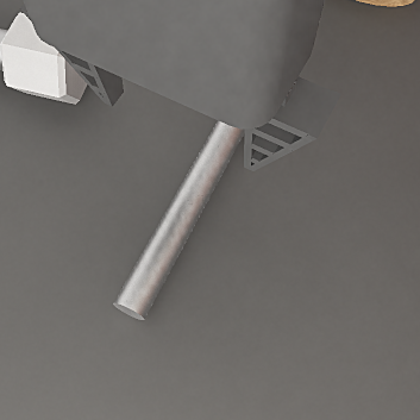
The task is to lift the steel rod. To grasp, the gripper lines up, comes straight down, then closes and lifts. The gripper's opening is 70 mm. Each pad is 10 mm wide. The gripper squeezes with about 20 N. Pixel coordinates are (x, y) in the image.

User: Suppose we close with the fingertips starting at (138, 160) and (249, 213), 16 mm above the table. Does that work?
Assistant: No.
